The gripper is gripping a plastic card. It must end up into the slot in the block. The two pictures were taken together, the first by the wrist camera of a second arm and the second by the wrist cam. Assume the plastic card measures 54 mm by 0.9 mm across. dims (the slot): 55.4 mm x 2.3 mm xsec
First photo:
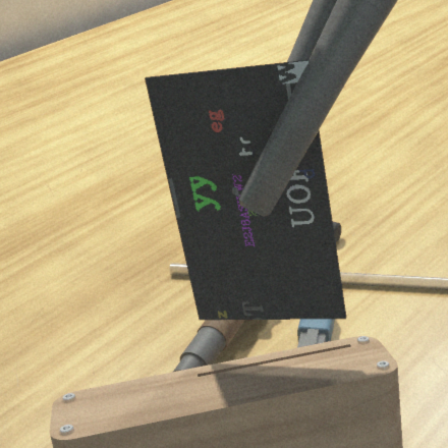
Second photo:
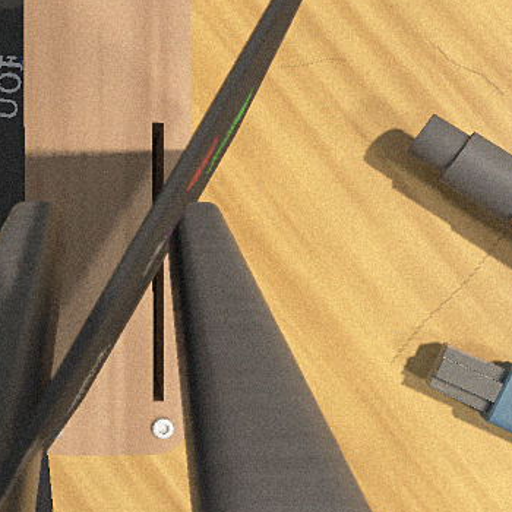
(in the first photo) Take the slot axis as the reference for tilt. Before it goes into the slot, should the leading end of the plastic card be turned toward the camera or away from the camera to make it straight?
toward
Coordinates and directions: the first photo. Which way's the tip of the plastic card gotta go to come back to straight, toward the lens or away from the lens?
Toward
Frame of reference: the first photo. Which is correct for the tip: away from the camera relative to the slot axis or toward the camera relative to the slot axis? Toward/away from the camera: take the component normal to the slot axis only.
Toward
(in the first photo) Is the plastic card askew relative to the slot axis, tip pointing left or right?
Right
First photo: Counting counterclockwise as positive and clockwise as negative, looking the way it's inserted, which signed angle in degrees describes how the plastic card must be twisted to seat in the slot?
30°
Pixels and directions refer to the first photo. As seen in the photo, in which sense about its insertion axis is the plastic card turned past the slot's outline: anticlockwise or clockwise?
clockwise
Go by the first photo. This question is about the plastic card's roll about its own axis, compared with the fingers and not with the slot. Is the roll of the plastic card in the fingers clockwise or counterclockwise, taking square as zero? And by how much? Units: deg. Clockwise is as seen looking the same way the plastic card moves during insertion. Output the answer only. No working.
30° clockwise
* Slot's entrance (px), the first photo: (275, 360)
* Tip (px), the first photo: (271, 319)
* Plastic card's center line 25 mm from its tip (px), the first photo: (258, 252)
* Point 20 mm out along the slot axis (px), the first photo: (269, 307)
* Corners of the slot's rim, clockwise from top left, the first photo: (197, 374), (349, 344), (351, 346), (198, 376)
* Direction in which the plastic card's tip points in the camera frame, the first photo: [0.14, 0.91, 0.38]
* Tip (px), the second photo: (158, 263)
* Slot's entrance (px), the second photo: (158, 262)
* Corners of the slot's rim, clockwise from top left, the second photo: (152, 123), (163, 123), (164, 401), (152, 401)
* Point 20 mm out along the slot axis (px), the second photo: (163, 264)
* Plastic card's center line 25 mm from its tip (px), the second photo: (159, 255)
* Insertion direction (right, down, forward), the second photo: [-0.03, -0.02, 1.00]
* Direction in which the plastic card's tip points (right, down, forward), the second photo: [0.01, 0.05, 1.00]
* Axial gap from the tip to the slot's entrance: 16.0 mm
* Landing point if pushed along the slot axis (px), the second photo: (154, 262)
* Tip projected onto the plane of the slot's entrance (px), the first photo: (276, 360)
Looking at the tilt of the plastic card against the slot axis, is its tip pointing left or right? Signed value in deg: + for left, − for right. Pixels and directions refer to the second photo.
-2
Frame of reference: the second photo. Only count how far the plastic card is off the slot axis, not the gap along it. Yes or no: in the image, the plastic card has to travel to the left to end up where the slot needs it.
No
